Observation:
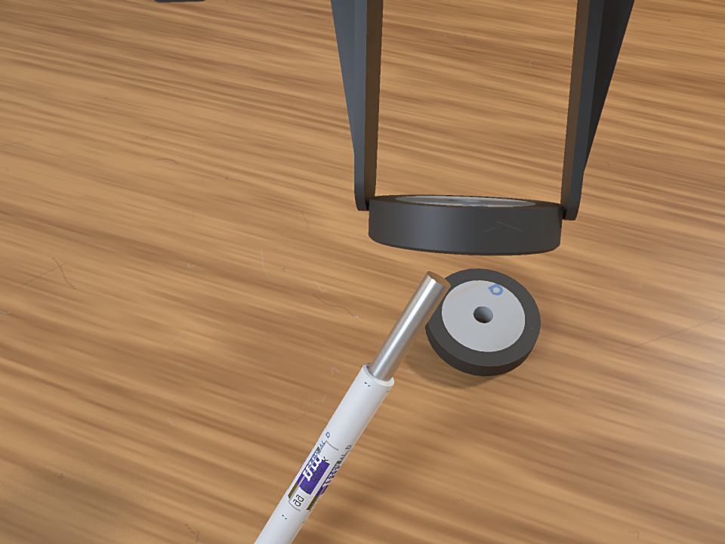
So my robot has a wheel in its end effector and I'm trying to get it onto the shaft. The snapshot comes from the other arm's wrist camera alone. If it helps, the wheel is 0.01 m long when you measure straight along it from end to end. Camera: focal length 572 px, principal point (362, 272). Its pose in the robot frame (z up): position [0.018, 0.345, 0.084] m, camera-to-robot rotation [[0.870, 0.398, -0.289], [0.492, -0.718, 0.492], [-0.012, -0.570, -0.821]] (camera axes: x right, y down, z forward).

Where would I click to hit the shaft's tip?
(438, 279)
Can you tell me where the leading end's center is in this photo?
(461, 240)
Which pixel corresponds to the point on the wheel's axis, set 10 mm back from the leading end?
(463, 202)
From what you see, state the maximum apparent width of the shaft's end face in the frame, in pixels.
28 px
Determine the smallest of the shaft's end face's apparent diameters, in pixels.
7 px
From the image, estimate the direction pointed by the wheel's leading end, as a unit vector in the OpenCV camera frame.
[-0.03, 0.98, 0.19]
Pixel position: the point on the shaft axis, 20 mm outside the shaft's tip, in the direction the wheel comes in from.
(479, 214)
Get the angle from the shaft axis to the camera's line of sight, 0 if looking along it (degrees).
75°
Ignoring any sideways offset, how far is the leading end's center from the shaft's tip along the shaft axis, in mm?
11.3 mm
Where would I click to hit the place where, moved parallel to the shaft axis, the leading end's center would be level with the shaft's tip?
(439, 276)
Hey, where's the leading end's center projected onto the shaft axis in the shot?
(461, 243)
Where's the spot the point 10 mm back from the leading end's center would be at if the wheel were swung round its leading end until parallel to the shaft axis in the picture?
(482, 207)
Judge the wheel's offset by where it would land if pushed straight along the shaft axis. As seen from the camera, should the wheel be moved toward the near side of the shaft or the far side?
near
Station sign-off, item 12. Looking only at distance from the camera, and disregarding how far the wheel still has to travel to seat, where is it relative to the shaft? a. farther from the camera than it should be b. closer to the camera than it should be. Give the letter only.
a
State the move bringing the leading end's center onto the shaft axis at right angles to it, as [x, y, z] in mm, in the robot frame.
[0.6, -2.0, 1.7]
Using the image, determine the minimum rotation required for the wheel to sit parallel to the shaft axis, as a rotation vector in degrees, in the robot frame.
[-1, 21, -19]
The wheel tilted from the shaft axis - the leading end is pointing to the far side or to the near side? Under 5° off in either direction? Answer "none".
none
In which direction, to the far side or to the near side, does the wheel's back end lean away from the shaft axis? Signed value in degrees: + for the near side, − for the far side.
-2
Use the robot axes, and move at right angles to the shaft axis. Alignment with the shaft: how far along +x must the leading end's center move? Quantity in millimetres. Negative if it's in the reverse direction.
+0.6
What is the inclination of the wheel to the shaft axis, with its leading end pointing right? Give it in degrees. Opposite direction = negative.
+28
